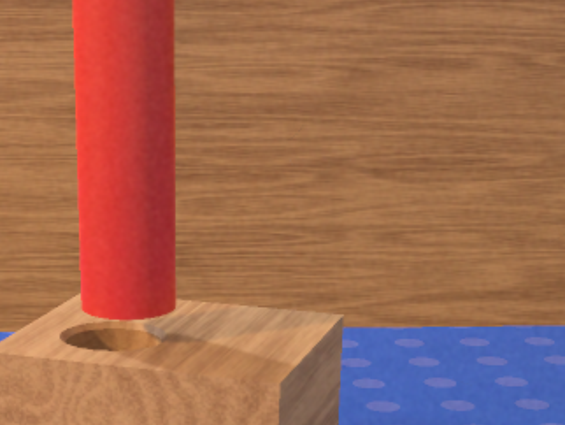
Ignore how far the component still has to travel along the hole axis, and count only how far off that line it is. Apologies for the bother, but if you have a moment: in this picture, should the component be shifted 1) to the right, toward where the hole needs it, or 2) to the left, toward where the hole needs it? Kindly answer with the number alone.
2

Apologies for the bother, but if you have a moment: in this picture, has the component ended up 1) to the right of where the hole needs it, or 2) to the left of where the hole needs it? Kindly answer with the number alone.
1

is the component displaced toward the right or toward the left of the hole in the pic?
toward the right
